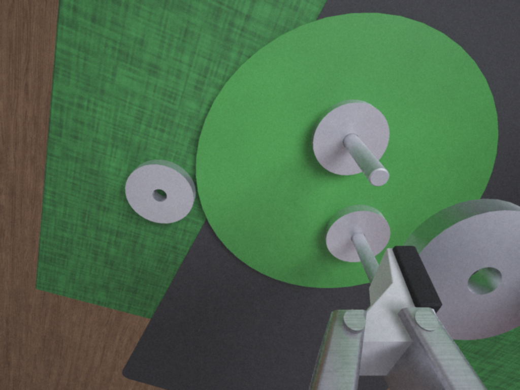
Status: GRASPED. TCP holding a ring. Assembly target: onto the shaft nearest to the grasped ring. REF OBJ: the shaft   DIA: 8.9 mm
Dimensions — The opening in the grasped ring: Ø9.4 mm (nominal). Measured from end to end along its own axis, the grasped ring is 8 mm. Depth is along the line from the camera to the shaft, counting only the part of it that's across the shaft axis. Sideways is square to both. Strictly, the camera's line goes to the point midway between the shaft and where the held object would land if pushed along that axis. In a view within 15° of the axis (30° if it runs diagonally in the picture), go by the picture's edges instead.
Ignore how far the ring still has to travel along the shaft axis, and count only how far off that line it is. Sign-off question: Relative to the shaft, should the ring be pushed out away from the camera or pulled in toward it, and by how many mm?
In toward the camera, 10.5 mm
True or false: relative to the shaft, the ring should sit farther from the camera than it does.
False
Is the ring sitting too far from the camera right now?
Yes
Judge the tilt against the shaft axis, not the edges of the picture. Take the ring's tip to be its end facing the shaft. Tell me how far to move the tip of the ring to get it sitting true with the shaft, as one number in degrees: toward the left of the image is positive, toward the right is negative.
-5°
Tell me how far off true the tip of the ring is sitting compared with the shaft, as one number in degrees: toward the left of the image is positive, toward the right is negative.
5°
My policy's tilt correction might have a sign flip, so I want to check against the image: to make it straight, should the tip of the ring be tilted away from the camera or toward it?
The tip should be tilted toward the camera.
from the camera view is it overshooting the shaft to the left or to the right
to the right
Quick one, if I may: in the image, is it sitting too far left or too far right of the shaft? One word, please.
right
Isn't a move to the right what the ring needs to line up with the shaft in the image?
No
